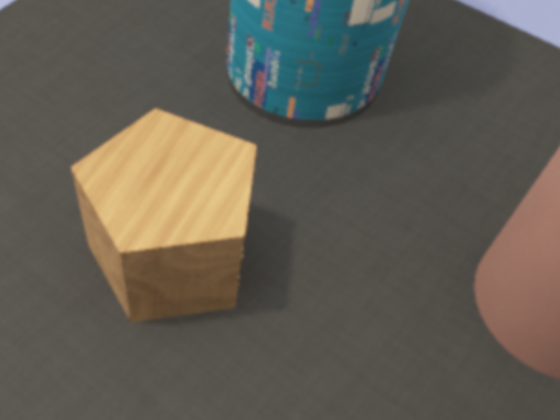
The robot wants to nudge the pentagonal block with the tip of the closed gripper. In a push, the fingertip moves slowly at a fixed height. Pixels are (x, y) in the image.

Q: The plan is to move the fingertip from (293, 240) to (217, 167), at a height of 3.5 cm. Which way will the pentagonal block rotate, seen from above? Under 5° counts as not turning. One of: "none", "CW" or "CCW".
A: CCW
